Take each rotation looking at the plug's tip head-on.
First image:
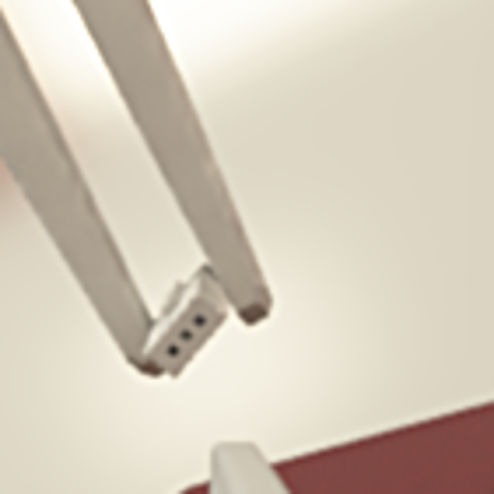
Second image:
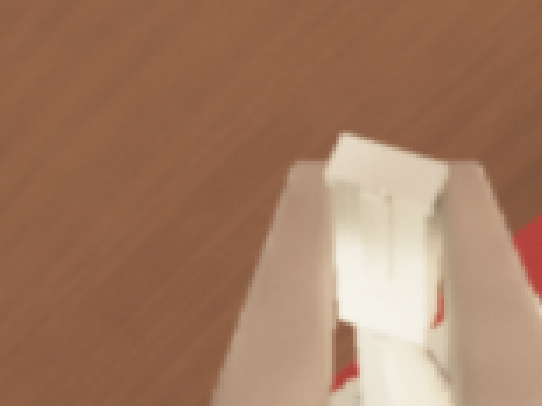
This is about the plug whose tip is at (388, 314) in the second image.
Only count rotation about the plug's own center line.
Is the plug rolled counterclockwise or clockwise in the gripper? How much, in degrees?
Counterclockwise, 20°
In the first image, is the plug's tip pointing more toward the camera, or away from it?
Toward
